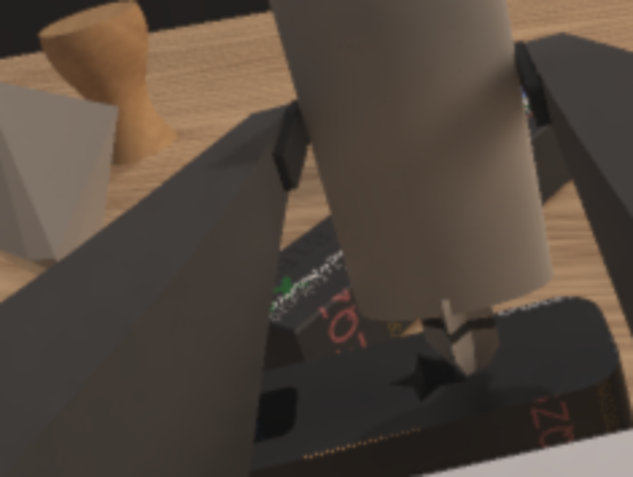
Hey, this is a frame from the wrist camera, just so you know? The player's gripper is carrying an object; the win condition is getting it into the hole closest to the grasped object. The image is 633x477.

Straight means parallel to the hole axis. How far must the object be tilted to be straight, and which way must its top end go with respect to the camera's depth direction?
7.4 degrees, top end away from the camera
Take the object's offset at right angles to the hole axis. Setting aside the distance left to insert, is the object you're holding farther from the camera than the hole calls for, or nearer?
Nearer
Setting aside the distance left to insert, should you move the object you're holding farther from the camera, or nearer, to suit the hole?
Farther
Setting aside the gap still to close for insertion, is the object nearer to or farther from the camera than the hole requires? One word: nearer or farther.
nearer
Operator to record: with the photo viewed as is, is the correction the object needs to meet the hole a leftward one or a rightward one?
Leftward
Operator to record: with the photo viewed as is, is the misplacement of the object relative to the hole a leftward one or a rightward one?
Rightward
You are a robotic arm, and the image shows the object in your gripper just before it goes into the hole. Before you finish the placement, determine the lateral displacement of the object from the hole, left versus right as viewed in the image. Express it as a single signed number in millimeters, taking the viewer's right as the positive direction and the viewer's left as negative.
+6.5 mm
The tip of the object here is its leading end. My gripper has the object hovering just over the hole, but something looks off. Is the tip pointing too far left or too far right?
Too far left.
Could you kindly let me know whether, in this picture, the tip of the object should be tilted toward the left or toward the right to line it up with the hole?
The tip should be tilted toward the right.
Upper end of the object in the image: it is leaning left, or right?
right
